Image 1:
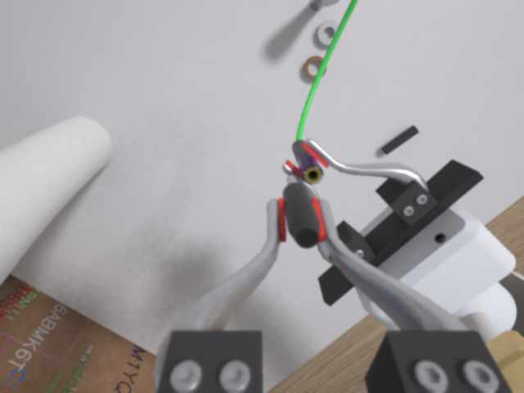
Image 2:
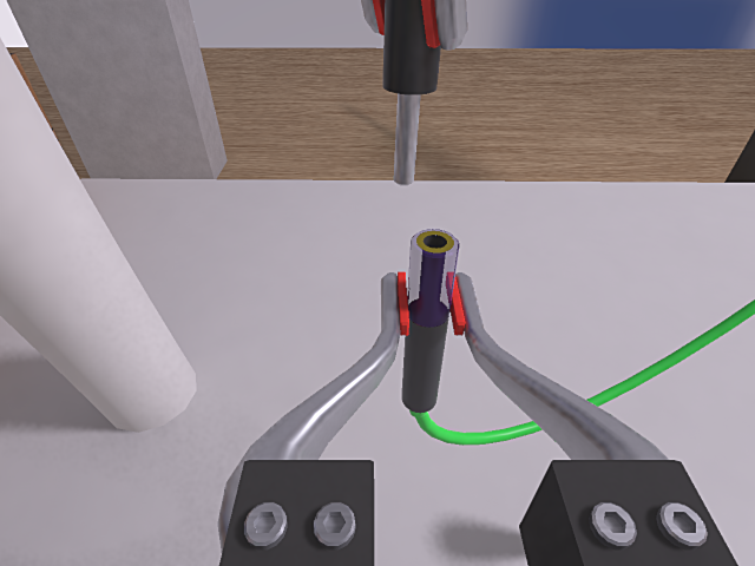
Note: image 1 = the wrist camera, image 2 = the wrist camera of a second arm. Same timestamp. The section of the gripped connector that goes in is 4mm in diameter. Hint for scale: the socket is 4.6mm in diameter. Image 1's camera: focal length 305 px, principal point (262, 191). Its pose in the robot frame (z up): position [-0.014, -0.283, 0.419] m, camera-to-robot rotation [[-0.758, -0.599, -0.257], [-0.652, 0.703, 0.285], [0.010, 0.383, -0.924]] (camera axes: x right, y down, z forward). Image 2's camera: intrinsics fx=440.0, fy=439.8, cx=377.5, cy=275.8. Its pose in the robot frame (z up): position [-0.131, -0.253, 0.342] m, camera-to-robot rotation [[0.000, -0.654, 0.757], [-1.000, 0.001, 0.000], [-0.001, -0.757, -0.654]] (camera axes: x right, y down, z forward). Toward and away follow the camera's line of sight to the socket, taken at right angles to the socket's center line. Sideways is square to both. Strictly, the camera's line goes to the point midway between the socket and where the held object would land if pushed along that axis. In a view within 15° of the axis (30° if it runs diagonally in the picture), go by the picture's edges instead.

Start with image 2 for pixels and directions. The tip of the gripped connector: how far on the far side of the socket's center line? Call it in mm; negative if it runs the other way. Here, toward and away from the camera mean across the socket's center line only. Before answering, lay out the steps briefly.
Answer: Image 2: tip at (403, 182), socket at (435, 241)
Image 1: tip at (291, 179), socket at (313, 175)
Let g be the gap along the axis, d the offset away from image 2's camera, and s the offset to the right in image 2
s ≈ -7.0 mm
In image 2 it looks 11.0 mm out along the axis: 0.82 g + 0.58 d + 0.03 s = 11.0
In image 1 it looks -2.4 mm out along the axis: 0.36 g - 0.9 d - 0.26 s = -2.4
Solving: g = 8.1 mm, d = 7.9 mm
Final answer: 7.9

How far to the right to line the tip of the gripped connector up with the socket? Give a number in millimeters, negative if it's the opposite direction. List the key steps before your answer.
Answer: Tip at (403, 182), socket at (435, 241)
Gap along the axis ≈ 8.1 mm
Pushed straight in, it lands at (402, 217)
Its miss has a component of 34.6 px to the left
Scale that way ≈ 4.98 px/mm
Offset = 34.6 / 4.98 = 6.9 mm
Final answer: 6.9

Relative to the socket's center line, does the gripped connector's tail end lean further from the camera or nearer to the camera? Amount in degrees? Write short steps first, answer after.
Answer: If it were straight, the gripped connector would be seen about 62° from end-on
It's seen about 64° from end-on
Its tail end leans 64 - 62 = 2° further from the camera, so its tip points nearer to the camera
Final answer: 2 deg further

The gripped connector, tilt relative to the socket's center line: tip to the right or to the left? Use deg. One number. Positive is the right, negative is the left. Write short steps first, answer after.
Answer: Tip at (403, 182)
20 mm back along its center line: (410, 74)
If it were straight, that would be at (407, 75)
The difference has a component of 2.4 px to the right
At about 5.94 px/mm, that's 2.4 / 5.94 = 0.4 mm
Its tail end leans asin(0.4 / 20) = 1° that way, so its tip points to the left
Final answer: -1
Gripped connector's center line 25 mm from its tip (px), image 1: (297, 201)
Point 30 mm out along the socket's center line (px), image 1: (326, 203)
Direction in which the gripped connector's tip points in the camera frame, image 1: [0.00, -0.34, 0.94]
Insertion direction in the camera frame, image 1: [0.00, -0.38, 0.93]
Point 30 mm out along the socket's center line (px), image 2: (451, 78)
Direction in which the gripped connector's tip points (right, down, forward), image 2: [-0.02, 0.78, 0.62]
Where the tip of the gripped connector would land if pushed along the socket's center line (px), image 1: (289, 173)

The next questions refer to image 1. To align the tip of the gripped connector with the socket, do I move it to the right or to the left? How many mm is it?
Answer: 9.3 mm right
